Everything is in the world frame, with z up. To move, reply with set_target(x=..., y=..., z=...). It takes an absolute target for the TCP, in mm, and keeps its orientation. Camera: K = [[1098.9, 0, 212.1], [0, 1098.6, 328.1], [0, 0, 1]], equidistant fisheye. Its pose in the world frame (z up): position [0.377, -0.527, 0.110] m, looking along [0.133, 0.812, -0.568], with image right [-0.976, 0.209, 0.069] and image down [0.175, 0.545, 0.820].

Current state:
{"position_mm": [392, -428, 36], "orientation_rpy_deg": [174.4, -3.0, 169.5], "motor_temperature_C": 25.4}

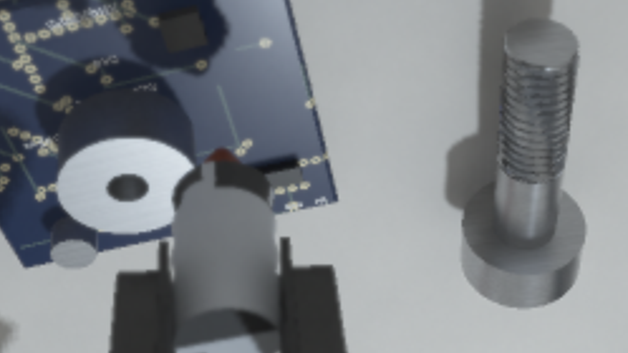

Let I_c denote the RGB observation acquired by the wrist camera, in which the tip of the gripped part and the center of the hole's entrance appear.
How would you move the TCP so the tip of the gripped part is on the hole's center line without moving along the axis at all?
set_target(x=405, y=-425, z=36)
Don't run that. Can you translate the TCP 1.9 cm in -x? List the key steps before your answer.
Now at [392, -428, 36]
Move by [-19, 0, 0]
x: 392 - 19 = 373
y: -428 + 0 = -428
z: 36 + 0 = 36
Answer: set_target(x=373, y=-428, z=36)
